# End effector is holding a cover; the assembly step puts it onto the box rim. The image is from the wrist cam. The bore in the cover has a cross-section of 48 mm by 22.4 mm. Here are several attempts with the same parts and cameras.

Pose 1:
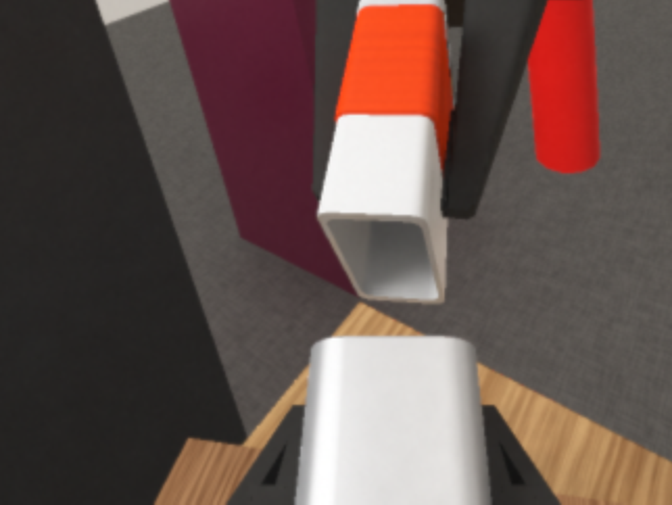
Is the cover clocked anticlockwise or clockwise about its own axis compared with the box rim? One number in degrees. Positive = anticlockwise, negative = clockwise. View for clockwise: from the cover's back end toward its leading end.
-8
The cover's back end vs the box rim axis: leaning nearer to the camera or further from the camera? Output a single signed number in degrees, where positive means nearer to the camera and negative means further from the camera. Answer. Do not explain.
4
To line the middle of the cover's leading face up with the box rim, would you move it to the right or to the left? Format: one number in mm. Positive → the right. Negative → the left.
-3

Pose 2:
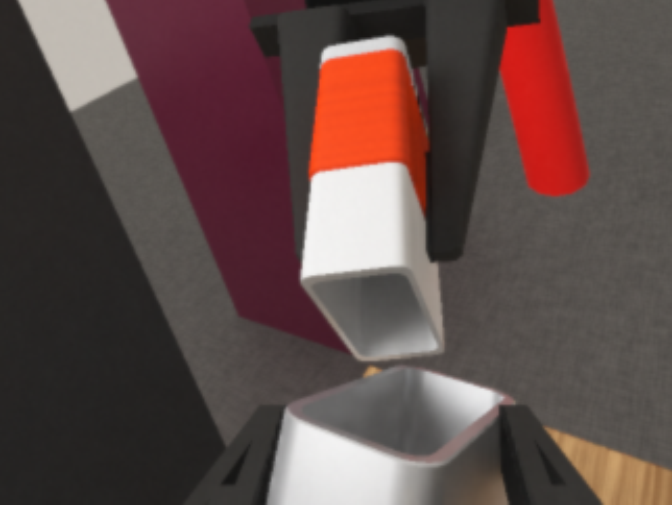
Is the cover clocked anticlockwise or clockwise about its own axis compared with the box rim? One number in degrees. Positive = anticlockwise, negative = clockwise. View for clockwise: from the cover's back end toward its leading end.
11
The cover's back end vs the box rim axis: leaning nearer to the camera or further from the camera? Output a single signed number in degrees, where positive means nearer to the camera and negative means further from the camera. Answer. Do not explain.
-28
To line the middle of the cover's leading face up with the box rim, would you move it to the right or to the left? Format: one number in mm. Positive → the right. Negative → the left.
-6

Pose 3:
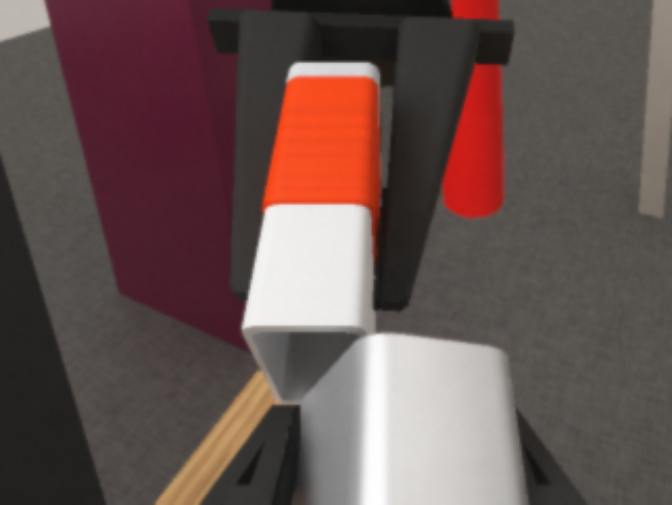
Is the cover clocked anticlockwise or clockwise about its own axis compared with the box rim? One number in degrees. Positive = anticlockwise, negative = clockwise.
-21
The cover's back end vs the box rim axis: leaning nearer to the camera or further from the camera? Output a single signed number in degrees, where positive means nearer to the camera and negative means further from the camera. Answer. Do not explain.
0
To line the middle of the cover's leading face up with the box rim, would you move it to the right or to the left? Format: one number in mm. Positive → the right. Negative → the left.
-14

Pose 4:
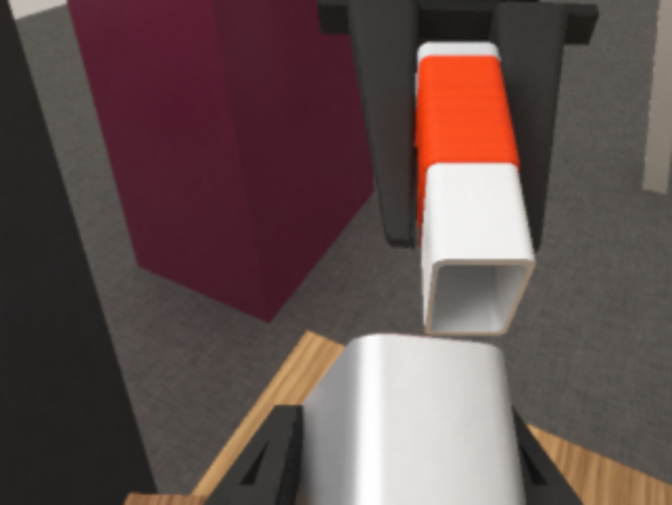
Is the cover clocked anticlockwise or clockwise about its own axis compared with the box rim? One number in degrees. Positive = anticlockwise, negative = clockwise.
-18
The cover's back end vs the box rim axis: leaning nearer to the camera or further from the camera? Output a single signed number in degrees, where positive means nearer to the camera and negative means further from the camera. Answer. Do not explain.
2
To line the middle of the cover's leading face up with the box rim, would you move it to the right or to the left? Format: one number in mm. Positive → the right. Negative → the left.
18

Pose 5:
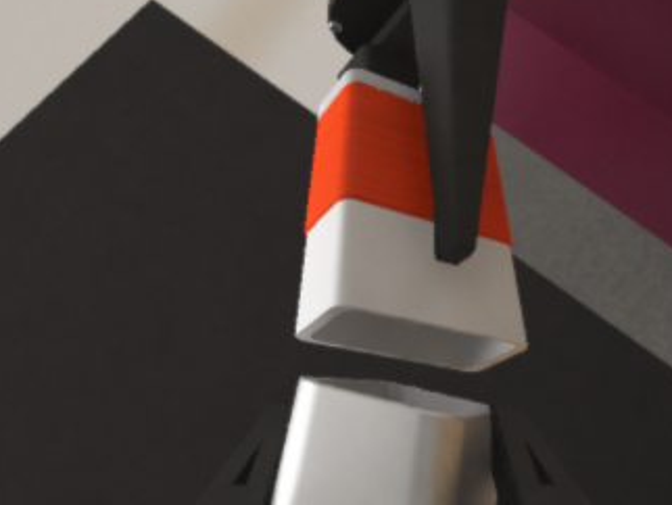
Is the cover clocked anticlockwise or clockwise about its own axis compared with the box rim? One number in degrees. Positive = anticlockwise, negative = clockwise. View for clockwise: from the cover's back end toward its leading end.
-44
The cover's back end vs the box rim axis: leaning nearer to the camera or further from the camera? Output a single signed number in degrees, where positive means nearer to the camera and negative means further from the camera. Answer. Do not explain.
-17
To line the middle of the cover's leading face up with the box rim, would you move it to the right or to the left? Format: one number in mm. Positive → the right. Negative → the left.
0

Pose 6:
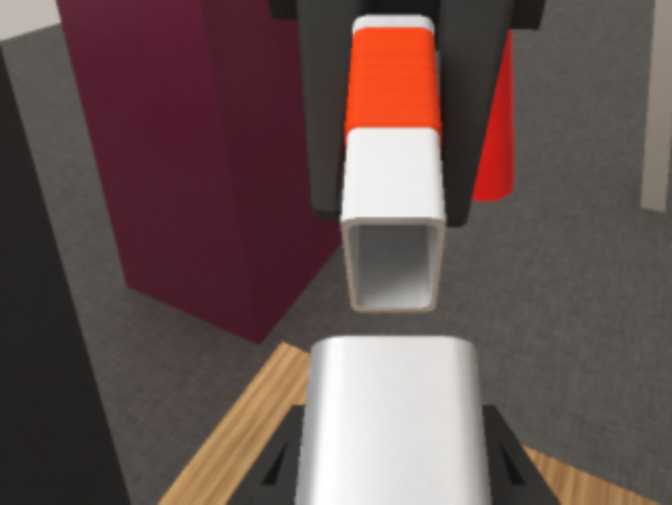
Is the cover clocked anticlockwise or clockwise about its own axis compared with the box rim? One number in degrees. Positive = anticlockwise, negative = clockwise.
0
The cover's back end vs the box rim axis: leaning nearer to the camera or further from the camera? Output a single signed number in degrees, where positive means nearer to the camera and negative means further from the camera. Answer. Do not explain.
0
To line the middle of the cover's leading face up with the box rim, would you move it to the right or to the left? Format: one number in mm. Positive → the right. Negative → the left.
0

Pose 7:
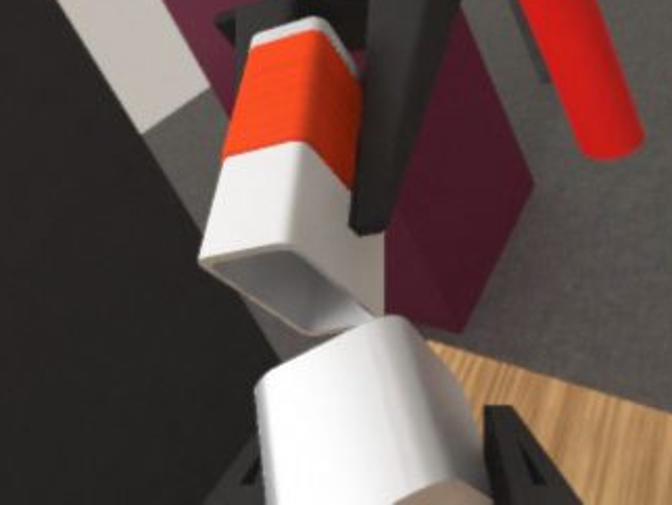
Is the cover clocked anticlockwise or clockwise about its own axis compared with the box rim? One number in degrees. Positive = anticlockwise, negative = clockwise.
-4
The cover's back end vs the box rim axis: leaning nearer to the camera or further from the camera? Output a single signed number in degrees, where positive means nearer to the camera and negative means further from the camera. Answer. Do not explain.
7
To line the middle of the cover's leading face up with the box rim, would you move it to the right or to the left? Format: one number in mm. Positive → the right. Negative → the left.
-16

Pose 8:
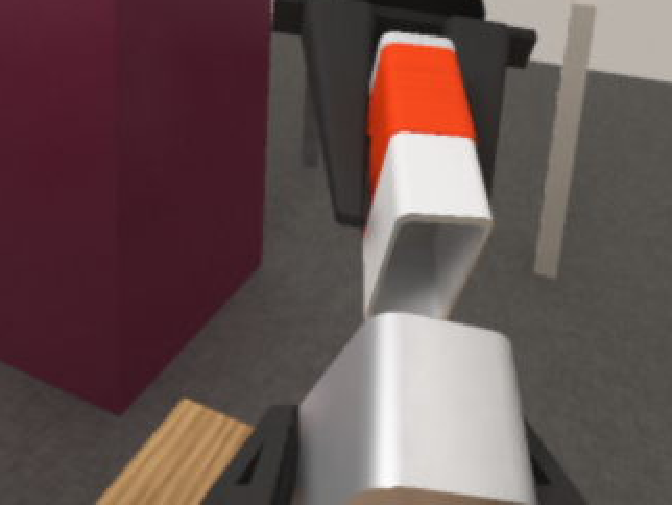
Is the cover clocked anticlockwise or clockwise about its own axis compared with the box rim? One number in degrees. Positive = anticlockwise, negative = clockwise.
-12
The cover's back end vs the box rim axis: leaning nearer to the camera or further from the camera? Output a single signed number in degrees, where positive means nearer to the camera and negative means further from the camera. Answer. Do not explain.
1
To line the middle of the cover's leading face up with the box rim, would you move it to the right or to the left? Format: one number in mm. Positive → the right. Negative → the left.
8
